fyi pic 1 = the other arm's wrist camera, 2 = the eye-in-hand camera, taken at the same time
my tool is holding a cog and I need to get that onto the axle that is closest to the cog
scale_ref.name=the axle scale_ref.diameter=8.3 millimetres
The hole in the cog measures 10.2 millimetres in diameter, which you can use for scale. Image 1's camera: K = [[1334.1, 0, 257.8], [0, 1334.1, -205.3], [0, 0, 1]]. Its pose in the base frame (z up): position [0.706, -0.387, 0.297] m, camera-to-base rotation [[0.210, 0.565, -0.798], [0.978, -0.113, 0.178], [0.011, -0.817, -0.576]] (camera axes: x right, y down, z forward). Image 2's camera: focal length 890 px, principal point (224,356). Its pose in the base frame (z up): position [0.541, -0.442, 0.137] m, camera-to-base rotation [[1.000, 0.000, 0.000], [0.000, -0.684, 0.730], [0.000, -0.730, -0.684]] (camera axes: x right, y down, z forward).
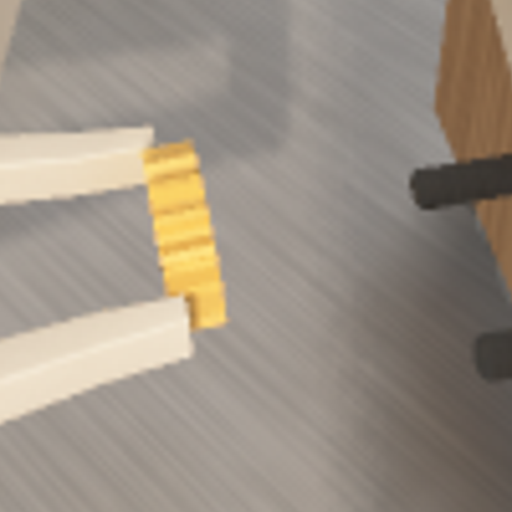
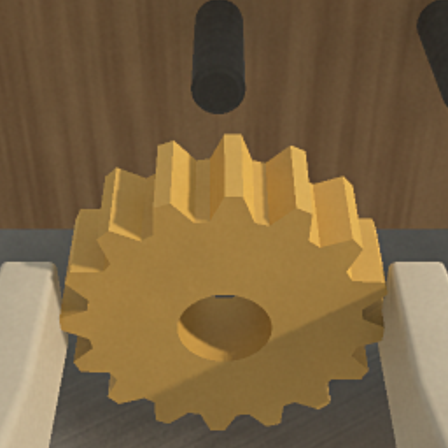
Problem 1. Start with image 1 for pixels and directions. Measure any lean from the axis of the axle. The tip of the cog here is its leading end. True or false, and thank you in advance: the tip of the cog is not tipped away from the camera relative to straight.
True
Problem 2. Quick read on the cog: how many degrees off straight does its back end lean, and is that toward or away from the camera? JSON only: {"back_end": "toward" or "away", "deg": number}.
{"back_end": "away", "deg": 3}
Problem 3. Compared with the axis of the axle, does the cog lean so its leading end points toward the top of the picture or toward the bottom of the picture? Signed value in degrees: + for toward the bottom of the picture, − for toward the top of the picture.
-3
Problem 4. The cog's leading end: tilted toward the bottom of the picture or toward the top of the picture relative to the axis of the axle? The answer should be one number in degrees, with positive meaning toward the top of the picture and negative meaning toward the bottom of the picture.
+3
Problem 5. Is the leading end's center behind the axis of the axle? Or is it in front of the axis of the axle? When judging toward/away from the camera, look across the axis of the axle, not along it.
in front
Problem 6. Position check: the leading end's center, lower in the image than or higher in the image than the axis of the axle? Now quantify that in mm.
lower, 0.6 mm
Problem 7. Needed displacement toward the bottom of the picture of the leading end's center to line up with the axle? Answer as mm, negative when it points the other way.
-0.6
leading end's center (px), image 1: (208,229)
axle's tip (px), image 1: (414,191)
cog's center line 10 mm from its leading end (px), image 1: (158,241)
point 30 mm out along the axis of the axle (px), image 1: (271,215)
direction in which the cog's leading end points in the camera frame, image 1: [0.97, -0.18, 0.14]
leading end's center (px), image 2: (224,265)
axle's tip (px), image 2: (218,92)
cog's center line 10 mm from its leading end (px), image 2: (224,328)
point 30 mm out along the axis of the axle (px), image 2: (217,203)
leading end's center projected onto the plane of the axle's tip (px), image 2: (224,91)
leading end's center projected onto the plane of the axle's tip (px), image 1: (416,193)
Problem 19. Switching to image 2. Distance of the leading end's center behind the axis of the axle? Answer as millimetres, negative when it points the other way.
-0.2
